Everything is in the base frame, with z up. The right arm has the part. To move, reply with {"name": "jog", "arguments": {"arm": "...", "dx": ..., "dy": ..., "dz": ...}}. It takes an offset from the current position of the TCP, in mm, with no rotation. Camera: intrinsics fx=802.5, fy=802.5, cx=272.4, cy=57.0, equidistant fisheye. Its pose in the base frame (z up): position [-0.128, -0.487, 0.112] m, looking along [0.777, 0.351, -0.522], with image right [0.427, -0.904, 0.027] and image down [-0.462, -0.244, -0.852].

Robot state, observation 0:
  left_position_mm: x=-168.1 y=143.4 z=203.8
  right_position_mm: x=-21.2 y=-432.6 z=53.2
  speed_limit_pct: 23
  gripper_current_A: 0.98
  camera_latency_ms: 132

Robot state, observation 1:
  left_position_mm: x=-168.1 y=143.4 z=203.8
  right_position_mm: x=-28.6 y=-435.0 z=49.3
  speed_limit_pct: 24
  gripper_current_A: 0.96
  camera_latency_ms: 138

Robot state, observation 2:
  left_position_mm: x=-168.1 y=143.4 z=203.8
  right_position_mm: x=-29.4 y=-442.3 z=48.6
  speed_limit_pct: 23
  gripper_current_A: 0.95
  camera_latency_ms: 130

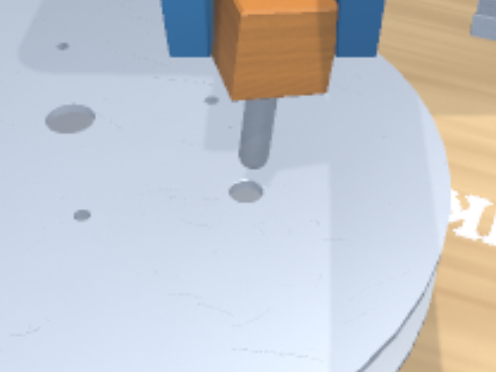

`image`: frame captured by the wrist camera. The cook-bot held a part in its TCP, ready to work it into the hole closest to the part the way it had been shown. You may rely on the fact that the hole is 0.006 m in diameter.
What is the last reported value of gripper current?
0.95 A
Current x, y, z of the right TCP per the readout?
x=-29.4 y=-442.3 z=48.6
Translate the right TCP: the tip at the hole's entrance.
{"name": "jog", "arguments": {"arm": "right", "dx": -0.4, "dy": 1.0, "dz": -6.0}}
